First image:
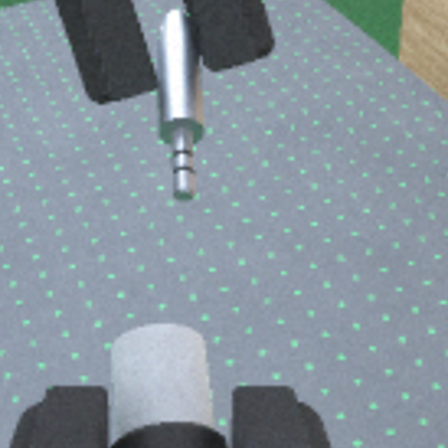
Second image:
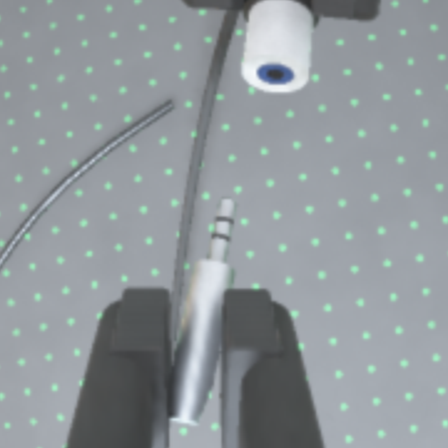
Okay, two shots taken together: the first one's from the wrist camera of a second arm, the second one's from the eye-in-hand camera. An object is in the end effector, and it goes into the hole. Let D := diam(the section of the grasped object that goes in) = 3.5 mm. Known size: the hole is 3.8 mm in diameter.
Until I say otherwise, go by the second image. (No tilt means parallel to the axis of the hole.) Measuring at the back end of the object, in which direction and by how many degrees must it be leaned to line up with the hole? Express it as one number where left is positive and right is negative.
-4°
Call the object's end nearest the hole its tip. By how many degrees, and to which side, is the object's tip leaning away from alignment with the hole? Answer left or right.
4 degrees, right
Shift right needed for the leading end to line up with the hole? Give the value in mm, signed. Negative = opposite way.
+6.2
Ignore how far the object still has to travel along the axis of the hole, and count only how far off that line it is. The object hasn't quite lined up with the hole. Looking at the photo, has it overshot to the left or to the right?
It has overshot to the left.
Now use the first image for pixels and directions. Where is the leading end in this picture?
(184, 197)
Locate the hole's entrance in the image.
(157, 347)
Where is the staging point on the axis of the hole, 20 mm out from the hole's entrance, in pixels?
(146, 234)
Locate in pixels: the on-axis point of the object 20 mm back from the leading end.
(180, 106)
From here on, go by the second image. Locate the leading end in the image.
(228, 200)
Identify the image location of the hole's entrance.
(275, 74)
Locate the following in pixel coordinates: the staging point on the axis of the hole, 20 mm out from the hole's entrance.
(266, 158)
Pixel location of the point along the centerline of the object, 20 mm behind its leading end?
(208, 299)
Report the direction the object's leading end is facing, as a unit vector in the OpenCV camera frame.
[0.20, -0.96, 0.19]
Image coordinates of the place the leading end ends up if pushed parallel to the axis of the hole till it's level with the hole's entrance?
(243, 78)
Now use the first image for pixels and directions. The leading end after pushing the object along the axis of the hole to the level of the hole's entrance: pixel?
(203, 349)
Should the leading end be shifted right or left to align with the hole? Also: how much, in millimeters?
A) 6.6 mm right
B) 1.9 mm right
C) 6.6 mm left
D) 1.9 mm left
C
